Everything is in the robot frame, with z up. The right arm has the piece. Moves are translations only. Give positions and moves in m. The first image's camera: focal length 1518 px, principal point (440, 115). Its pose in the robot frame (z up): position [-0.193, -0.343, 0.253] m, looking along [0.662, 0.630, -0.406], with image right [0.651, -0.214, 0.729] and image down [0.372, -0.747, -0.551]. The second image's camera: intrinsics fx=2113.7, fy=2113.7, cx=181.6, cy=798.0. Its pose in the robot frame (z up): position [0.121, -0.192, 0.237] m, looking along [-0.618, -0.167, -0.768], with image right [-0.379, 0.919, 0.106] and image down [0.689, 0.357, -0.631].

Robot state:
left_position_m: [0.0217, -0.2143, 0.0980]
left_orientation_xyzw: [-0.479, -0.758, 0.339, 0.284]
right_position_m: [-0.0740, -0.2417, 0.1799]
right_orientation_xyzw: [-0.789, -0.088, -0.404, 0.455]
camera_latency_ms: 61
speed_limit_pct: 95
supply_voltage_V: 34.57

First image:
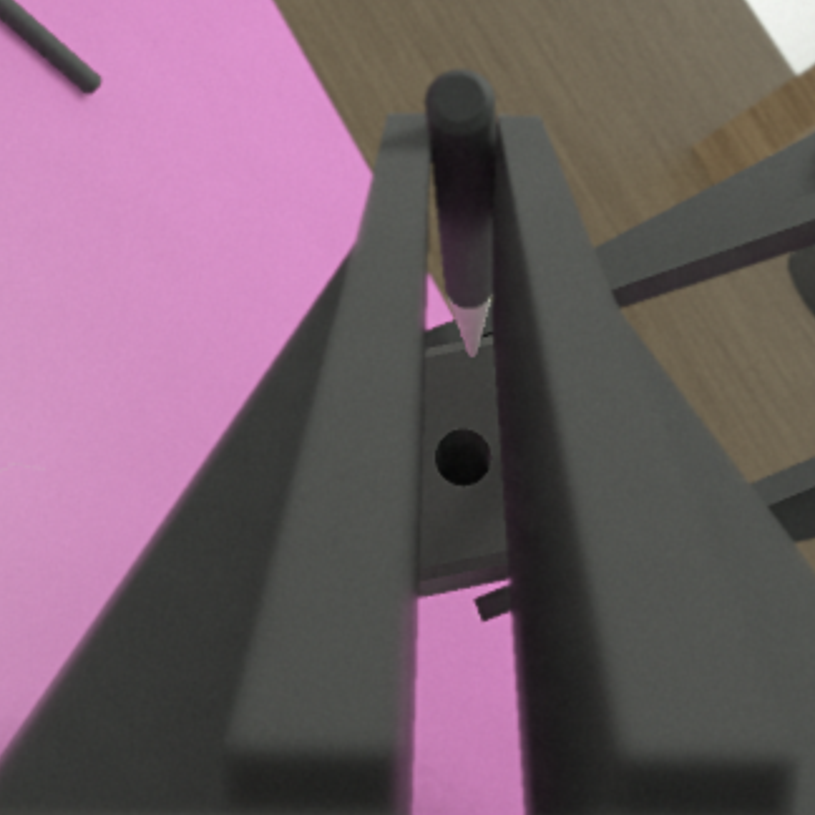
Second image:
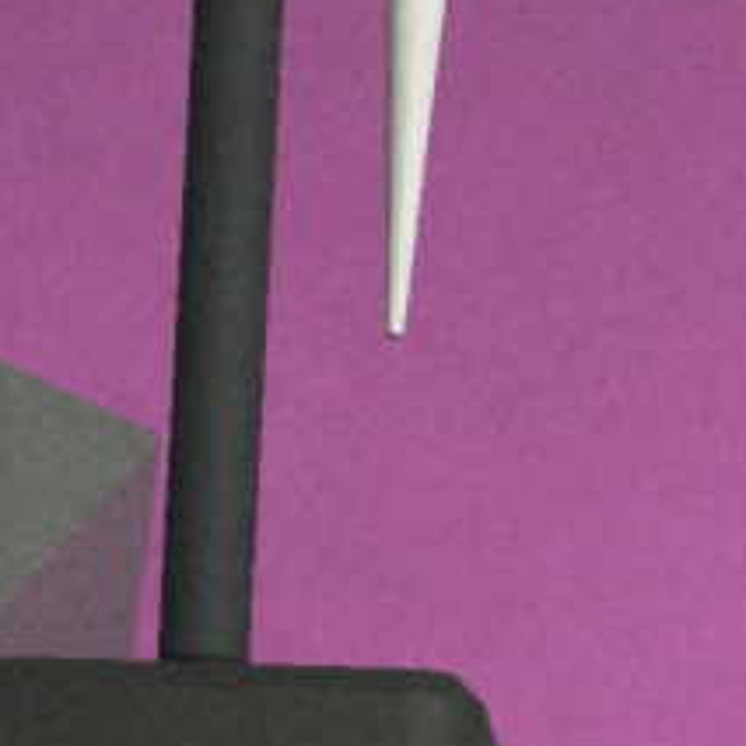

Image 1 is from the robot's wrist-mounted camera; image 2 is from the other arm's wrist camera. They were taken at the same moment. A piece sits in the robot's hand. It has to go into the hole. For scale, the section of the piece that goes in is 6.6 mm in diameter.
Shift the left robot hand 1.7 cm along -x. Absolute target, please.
[0.0047, -0.2143, 0.0980]
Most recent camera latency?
61 ms
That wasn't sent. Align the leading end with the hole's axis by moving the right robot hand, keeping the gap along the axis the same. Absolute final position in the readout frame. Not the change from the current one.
[-0.0733, -0.2530, 0.1746]
